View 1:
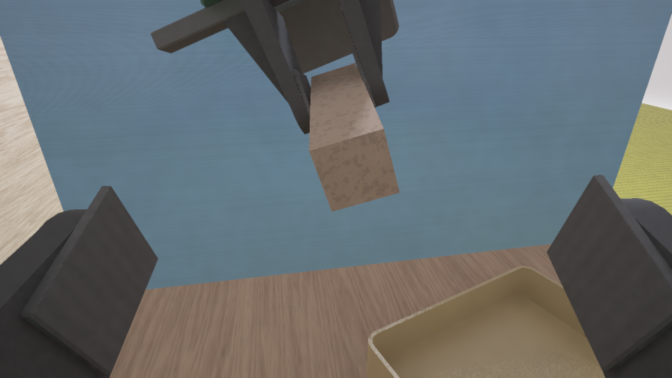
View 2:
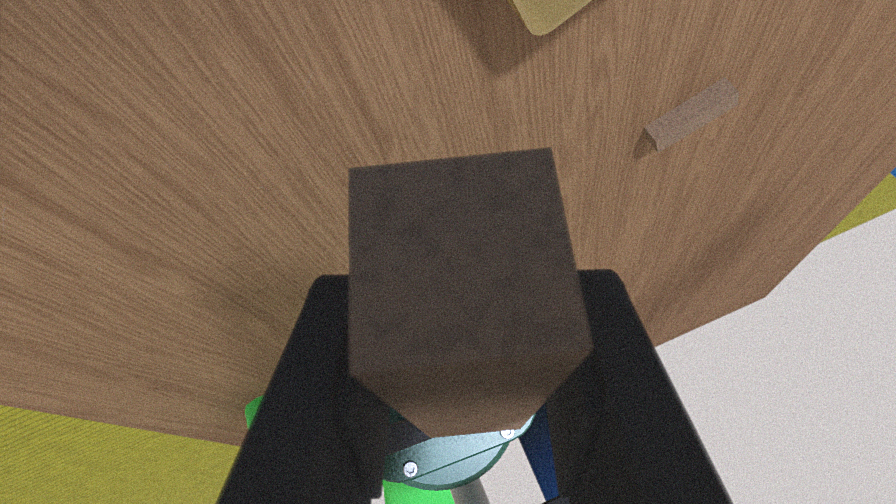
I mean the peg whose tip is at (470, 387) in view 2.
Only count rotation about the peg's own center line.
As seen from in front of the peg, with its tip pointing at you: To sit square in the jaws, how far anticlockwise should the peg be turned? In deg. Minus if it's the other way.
+5
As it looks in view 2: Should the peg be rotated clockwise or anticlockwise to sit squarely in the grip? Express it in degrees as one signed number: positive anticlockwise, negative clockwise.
-5
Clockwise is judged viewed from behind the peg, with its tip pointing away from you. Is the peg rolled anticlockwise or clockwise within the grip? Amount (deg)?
5° anticlockwise
